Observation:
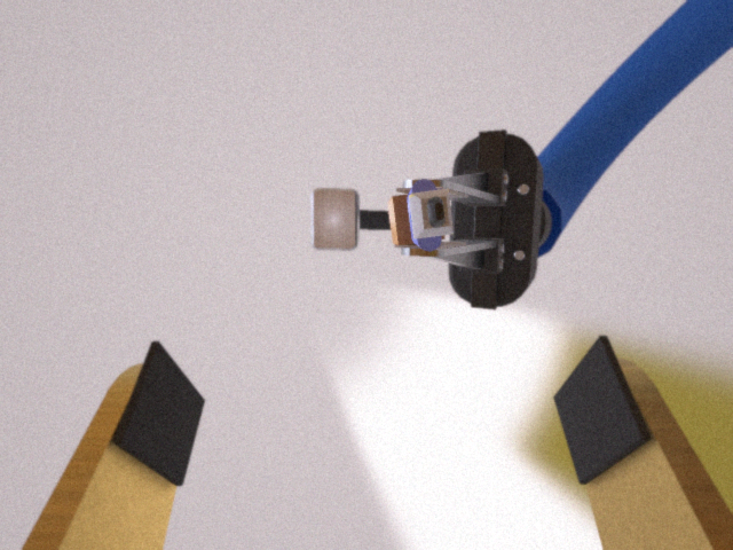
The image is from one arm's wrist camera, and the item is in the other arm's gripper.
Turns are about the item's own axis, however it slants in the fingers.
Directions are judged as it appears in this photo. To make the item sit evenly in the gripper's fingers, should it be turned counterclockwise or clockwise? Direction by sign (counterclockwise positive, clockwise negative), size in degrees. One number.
-8
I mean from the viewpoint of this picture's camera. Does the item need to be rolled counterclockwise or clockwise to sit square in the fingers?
Clockwise
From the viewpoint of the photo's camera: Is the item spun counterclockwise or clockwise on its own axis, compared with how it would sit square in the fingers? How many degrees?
8 degrees counterclockwise
